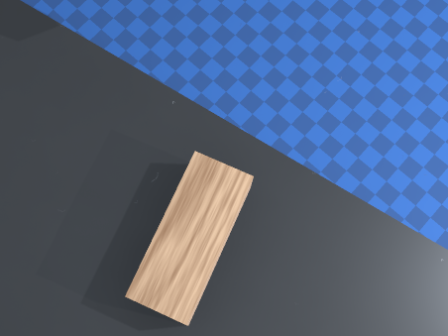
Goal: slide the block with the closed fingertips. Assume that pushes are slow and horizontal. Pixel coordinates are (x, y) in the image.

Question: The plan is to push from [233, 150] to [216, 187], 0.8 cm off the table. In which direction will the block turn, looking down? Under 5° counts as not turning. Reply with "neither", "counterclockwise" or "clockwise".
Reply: neither
